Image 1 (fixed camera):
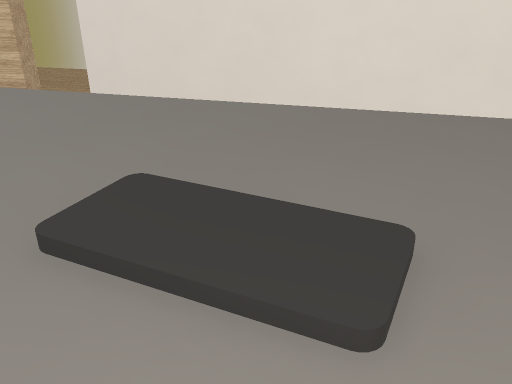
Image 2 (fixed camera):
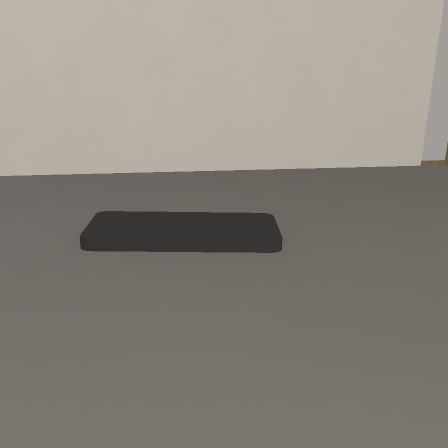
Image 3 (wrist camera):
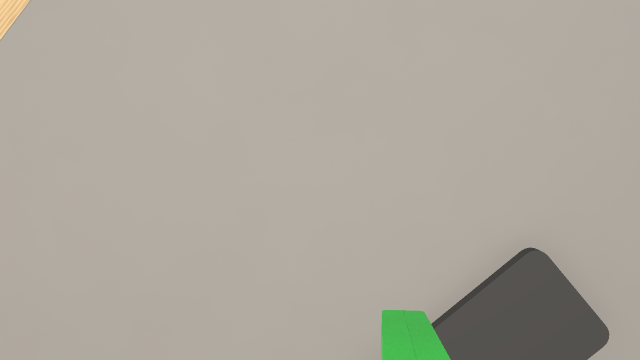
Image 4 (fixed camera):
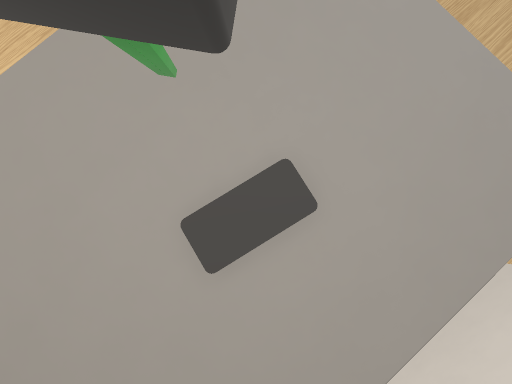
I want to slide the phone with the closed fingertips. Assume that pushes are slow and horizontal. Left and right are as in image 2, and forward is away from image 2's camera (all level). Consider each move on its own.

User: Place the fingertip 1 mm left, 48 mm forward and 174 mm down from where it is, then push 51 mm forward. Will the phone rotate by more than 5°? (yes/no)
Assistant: no

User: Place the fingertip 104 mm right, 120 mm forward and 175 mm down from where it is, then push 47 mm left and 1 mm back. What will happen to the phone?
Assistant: It slides along with almost no turn.

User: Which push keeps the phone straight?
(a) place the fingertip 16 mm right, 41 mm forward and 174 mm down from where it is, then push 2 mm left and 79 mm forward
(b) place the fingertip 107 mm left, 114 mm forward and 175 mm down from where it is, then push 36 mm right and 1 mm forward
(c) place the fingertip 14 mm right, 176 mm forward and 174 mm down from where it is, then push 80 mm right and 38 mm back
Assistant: (b)

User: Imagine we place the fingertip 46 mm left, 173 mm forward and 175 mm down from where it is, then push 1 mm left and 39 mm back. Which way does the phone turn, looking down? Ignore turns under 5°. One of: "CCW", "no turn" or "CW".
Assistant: CCW

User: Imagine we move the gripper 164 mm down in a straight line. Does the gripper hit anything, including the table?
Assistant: No

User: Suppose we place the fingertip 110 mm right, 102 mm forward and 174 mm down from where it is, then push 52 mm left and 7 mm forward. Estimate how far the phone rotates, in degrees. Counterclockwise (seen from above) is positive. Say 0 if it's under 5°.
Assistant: 0

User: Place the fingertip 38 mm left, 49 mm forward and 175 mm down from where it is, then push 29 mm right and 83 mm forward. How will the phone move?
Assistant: It slides, and turns clockwise by about 25° (seen from above).

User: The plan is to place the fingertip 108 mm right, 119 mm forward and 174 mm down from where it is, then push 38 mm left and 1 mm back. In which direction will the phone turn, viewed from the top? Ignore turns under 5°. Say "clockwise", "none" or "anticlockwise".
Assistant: none

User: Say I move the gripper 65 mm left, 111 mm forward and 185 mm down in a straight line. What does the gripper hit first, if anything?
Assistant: The phone
